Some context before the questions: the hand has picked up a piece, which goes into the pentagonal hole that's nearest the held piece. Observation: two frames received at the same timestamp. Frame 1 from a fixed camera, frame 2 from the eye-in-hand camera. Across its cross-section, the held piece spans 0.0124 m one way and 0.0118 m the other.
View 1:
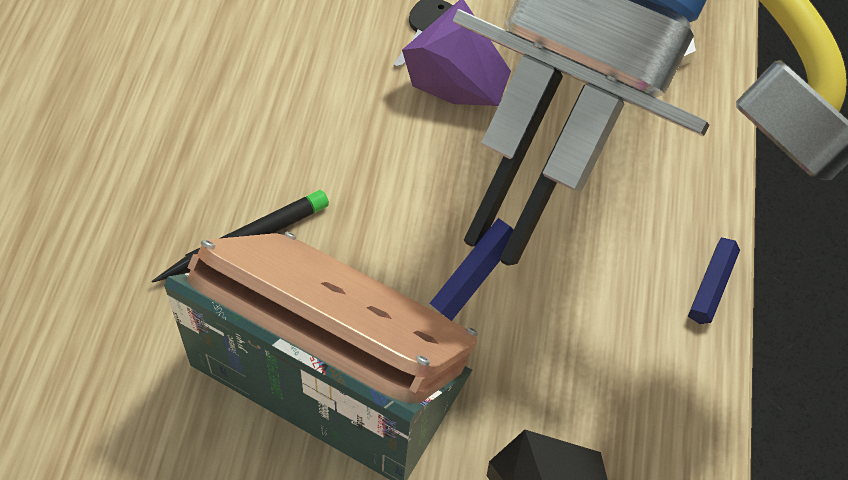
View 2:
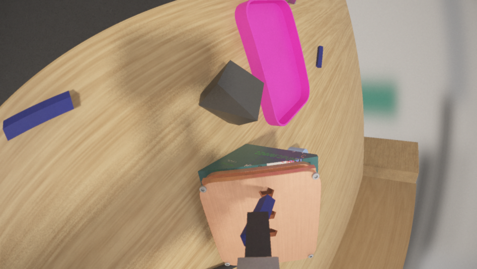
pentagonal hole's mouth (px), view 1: (425, 337)
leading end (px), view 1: (440, 312)
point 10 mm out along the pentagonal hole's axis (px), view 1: (435, 317)
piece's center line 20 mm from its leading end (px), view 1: (469, 276)
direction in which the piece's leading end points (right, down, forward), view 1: [-0.63, 0.78, -0.02]
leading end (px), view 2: (267, 201)
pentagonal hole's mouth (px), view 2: (266, 193)
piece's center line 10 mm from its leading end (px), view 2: (264, 208)
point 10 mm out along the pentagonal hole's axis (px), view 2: (267, 200)
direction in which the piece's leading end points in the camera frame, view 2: [0.31, -0.15, 0.94]
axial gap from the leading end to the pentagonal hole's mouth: 12.9 mm
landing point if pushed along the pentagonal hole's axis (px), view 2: (266, 192)
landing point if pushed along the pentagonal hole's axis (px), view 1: (427, 338)
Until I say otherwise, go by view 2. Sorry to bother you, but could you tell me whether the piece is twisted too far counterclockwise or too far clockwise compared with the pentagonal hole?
Clockwise
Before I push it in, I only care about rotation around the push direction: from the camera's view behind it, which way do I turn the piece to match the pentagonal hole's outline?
Counterclockwise
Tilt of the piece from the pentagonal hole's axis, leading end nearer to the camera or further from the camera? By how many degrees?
11 deg further
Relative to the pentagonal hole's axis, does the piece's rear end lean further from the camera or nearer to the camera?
nearer
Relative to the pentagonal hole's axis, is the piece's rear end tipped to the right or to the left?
left
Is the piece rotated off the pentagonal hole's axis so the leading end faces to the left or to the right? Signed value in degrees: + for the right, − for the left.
13
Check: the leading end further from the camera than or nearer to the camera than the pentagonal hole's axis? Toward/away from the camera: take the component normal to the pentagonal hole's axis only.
nearer
